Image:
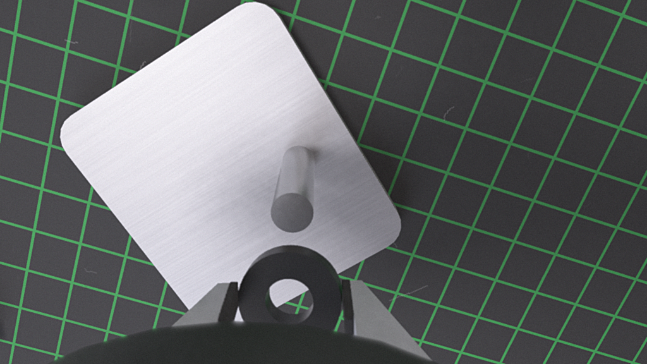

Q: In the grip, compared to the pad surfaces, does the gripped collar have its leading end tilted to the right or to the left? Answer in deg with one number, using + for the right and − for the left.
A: 5
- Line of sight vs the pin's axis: 22°
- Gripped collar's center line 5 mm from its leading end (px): (289, 301)
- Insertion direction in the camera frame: [-0.01, -0.31, 0.95]
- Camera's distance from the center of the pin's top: 13.4 cm

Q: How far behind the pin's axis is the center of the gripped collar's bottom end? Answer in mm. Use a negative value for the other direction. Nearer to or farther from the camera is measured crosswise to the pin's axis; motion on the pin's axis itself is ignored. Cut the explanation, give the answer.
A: 16.2

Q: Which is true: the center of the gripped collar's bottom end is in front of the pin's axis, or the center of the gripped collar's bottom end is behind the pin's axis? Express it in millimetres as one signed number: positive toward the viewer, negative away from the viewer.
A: -16.2
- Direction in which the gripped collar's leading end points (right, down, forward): [0.08, -0.20, 0.98]
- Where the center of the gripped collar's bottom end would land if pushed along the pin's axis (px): (294, 273)
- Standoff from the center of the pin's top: 9.4 mm
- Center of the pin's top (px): (292, 213)

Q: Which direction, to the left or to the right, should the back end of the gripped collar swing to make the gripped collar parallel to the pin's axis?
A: Right

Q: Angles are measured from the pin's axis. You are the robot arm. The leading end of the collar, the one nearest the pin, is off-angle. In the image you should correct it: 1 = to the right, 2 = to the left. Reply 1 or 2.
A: 2
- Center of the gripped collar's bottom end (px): (292, 292)

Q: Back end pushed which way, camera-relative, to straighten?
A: Away from the camera.
